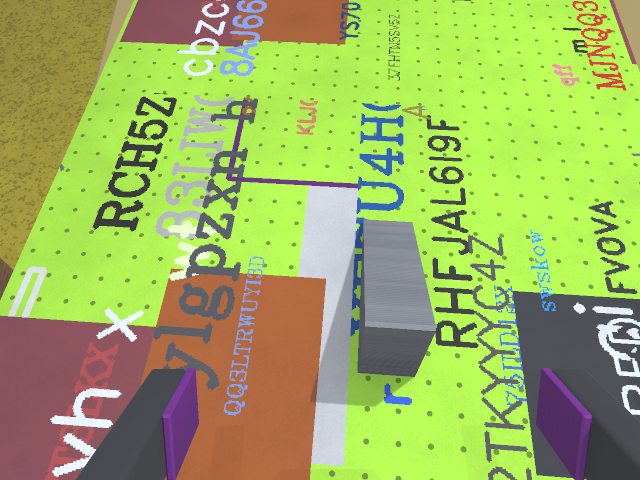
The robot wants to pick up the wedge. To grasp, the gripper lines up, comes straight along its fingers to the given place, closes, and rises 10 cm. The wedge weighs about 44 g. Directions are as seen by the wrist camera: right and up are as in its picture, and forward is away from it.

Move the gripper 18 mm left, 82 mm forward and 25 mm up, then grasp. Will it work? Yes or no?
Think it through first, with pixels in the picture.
Open fingertips: (201, 270) and (406, 269)
Their height above the table: 33 mm
Way in: a finger hits the wedge at (416, 307).
Answer: No

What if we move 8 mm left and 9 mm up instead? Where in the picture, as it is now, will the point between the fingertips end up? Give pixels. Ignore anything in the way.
(333, 355)

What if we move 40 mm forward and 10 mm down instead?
(355, 390)
